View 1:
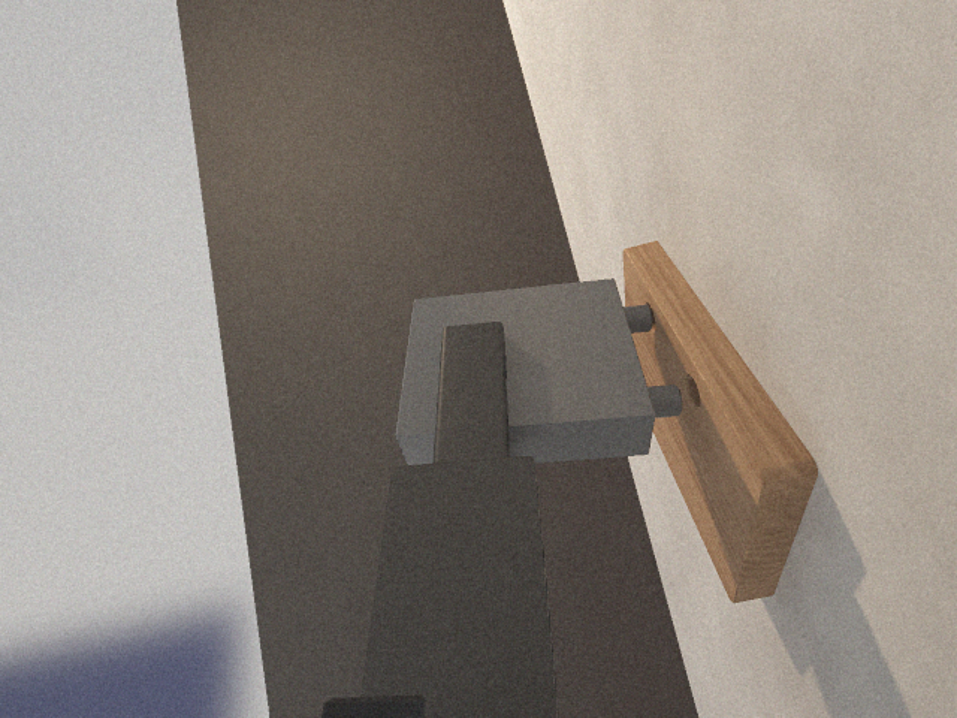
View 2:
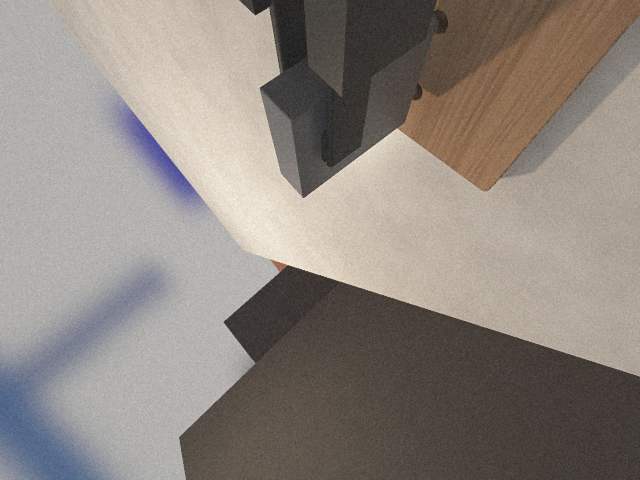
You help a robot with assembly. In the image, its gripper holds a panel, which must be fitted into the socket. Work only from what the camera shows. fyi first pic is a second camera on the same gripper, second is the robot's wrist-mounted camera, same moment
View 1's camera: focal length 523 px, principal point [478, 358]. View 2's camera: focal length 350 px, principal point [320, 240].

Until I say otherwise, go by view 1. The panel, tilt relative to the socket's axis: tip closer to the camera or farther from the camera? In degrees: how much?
Closer, 0.5 deg
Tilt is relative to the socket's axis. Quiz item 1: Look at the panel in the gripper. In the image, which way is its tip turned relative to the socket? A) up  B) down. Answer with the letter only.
B
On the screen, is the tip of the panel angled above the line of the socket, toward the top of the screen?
No
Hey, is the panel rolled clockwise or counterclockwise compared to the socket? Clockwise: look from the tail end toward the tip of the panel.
Clockwise
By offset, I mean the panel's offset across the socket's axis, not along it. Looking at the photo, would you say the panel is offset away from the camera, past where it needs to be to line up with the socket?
No
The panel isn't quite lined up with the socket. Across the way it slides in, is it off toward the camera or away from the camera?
toward
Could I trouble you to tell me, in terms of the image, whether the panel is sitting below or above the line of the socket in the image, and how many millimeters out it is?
Below, 0.8 mm
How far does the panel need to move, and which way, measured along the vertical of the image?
0.8 mm toward the top
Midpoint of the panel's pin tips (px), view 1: [662, 355]
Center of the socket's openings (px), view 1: [669, 351]
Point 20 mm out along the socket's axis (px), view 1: [604, 366]
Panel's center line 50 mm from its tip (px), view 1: [496, 371]
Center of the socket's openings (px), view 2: [424, 60]
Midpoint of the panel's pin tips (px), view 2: [419, 57]
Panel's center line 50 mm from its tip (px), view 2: [335, 117]
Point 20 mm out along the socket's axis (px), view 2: [396, 81]
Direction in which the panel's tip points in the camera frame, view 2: [0.77, -0.61, 0.19]
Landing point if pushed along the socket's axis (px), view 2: [424, 54]
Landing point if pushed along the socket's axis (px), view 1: [672, 353]
